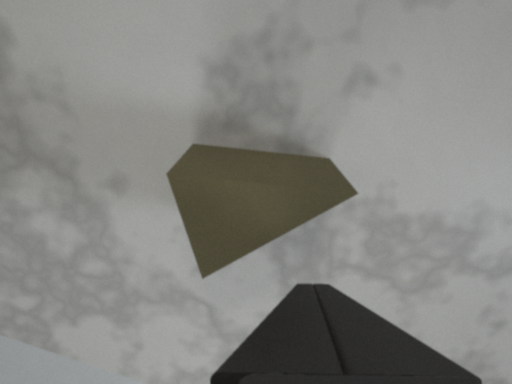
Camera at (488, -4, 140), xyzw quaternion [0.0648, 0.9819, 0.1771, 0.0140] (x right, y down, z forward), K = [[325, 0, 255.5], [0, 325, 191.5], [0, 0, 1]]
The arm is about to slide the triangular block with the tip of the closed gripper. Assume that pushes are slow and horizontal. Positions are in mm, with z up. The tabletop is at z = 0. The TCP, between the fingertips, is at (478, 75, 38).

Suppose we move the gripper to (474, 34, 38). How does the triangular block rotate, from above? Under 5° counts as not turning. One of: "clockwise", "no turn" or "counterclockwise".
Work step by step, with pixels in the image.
The push goes from (312, 287) to (315, 183).
In the image, it goes mostly up.
The center of mass is at (244, 193). Projected to the push's height, it's at (242, 210).
The push's line passes right of the center of mass.
Pushing up, right of the center of mass, turns it counterclockwise.
Answer: counterclockwise

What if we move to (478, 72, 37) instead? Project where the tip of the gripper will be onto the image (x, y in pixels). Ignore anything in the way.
(311, 280)

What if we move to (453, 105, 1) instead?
(353, 286)
